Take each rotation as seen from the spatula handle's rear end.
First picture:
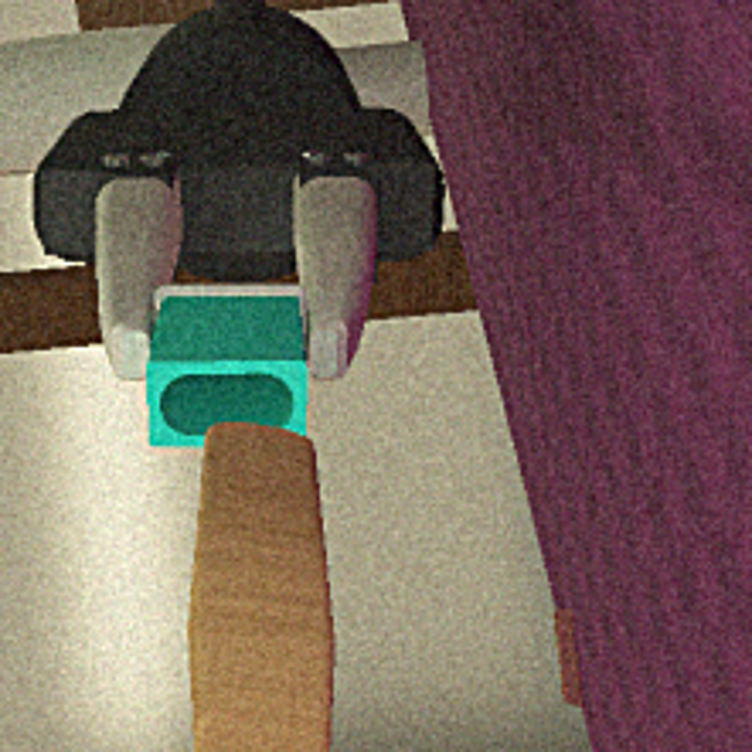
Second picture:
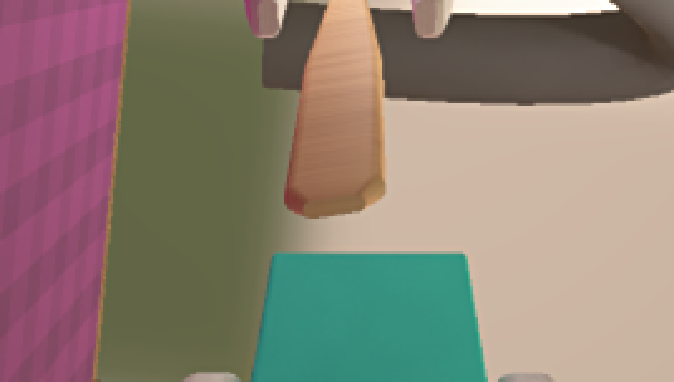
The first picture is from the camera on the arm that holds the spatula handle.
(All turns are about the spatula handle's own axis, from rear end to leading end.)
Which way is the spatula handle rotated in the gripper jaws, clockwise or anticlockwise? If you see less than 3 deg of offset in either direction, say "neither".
clockwise
